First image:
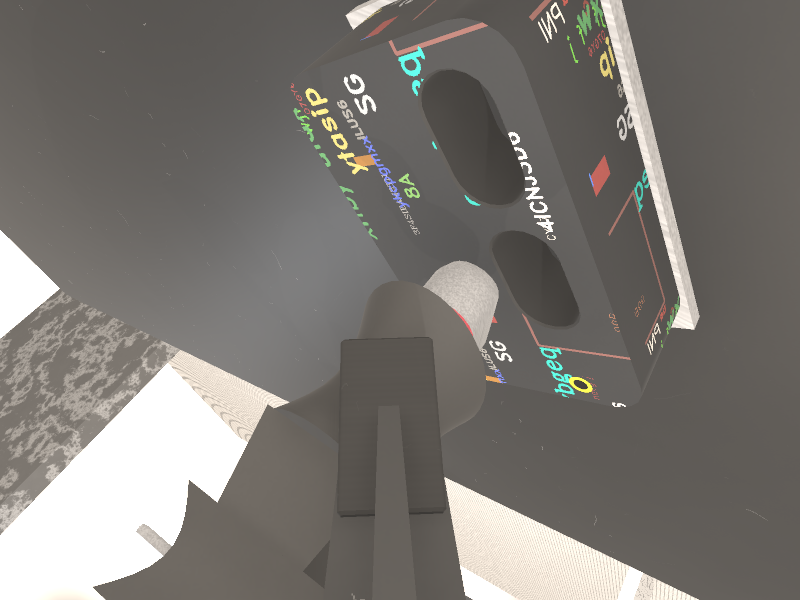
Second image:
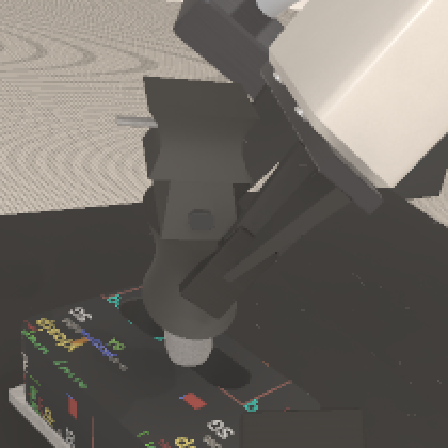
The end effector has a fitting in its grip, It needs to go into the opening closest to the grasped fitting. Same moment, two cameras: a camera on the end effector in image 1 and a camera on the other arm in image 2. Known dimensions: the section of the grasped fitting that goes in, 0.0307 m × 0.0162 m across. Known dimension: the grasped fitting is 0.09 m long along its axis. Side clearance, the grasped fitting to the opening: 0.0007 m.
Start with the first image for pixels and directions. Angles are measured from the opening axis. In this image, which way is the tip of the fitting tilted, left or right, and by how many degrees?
Right, 2 degrees

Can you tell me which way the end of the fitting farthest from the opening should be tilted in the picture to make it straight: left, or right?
Right

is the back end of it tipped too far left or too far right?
left

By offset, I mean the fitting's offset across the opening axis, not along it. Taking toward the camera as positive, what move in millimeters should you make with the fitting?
5 mm

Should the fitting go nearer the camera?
Yes

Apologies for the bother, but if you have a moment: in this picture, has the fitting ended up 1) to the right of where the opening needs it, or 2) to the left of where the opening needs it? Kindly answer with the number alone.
2

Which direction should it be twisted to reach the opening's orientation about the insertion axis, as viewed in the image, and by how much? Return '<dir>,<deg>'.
counterclockwise,33

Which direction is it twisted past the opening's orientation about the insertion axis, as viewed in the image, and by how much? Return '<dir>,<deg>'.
clockwise,33
